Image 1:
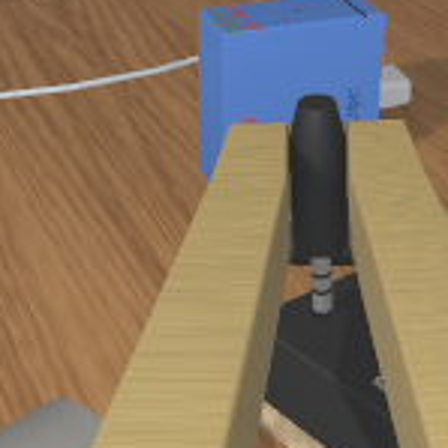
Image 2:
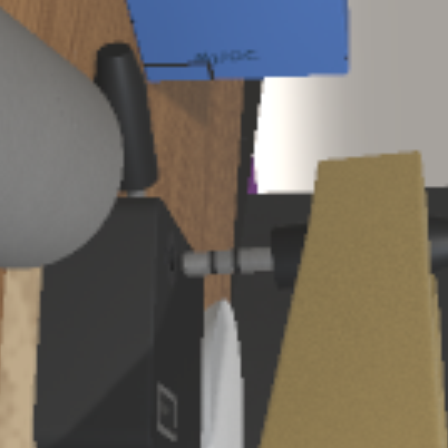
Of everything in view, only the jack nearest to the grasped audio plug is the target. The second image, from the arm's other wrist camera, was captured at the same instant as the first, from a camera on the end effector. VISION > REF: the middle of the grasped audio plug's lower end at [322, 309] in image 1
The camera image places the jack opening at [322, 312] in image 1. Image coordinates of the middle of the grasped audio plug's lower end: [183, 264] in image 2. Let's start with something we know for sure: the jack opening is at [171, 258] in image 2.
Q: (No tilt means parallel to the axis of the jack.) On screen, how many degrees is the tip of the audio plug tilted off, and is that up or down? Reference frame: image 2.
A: 3°, down
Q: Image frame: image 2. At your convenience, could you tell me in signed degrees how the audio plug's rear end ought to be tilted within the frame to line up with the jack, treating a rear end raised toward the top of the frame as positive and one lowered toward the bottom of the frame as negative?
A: -3°
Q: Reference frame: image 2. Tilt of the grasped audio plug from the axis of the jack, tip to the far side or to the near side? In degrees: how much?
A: Far side, 2°
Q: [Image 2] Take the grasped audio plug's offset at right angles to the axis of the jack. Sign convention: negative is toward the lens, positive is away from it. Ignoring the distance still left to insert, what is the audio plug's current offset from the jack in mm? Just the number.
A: -1.6
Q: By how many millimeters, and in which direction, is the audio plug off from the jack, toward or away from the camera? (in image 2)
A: 1.6 mm toward the camera
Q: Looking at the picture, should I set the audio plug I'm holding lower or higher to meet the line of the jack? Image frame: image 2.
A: higher
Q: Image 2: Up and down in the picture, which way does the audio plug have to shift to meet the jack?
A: Up
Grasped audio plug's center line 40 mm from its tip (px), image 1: [316, 110]
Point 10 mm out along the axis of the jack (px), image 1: [324, 267]
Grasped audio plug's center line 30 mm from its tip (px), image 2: [385, 248]
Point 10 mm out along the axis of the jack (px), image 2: [237, 257]
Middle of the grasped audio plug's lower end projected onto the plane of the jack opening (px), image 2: [169, 265]
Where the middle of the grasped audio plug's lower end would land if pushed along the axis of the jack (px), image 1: [322, 318]
